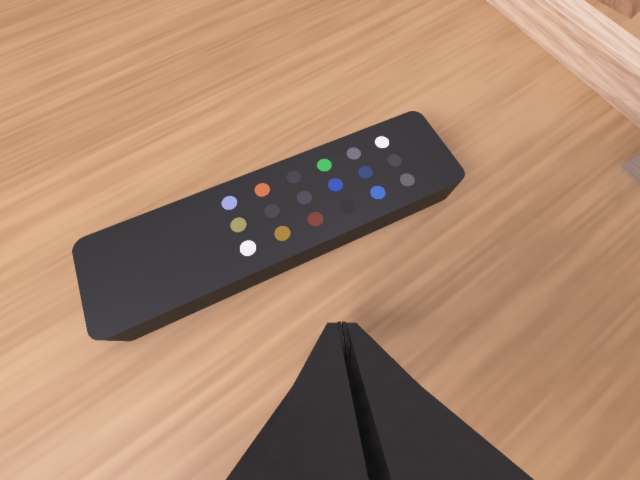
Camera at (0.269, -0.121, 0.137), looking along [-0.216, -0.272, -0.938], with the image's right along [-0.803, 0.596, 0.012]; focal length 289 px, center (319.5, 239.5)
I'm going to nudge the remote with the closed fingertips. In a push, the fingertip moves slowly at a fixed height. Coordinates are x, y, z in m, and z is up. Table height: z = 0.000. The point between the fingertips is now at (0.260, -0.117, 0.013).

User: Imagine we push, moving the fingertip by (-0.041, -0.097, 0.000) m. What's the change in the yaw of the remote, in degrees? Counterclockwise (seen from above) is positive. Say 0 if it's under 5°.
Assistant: 40

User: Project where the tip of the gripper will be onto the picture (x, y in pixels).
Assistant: (289, 135)

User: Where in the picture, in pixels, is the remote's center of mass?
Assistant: (282, 216)

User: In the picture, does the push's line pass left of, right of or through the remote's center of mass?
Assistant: Right of it
